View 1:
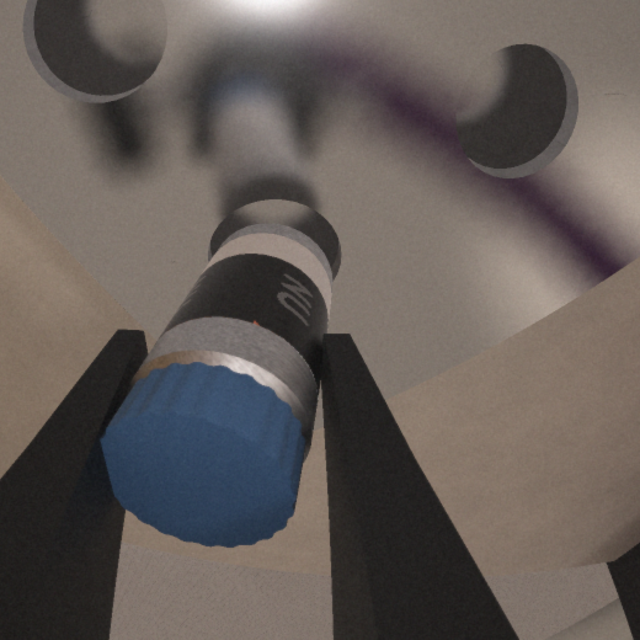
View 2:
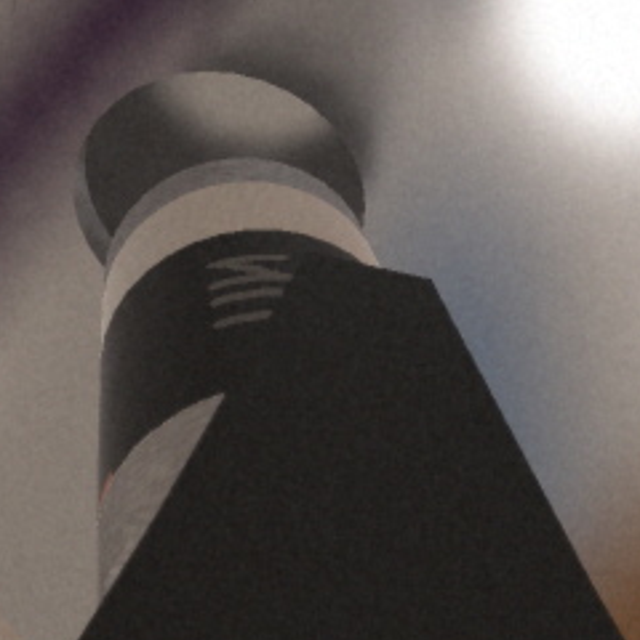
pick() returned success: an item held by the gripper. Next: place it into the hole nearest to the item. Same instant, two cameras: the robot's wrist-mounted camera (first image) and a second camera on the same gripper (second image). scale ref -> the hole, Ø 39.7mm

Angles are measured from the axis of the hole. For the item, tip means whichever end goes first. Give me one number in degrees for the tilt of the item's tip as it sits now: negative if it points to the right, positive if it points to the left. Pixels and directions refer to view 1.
-9°
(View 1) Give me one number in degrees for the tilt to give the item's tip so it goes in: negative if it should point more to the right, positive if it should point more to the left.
+9°
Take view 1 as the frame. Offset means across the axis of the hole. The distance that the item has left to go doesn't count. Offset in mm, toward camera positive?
4 mm
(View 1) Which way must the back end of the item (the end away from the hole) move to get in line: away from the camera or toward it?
Away from the camera
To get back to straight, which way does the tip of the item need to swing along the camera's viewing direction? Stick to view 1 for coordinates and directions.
Toward the camera
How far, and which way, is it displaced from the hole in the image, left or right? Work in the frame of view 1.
1 mm left
